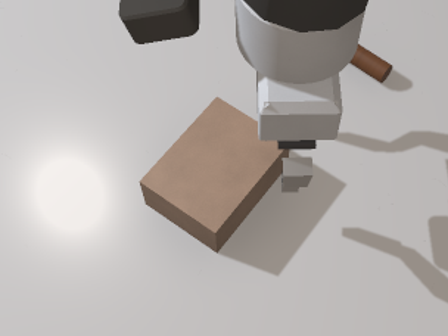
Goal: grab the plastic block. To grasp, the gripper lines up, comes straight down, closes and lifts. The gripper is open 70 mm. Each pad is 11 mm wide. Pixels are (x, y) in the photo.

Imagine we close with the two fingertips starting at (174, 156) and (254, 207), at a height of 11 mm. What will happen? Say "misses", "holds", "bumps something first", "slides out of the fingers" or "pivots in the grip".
holds
